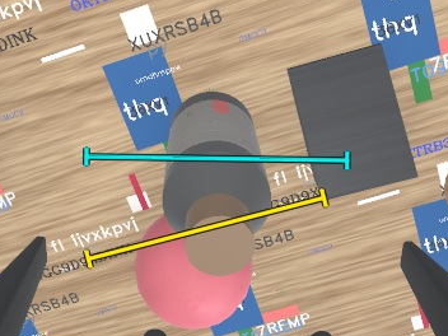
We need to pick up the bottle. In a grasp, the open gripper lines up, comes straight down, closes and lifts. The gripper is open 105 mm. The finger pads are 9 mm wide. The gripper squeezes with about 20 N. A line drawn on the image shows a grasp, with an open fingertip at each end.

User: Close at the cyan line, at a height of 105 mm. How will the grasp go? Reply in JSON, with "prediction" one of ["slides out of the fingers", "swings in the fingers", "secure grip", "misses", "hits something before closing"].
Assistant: {"prediction": "misses"}
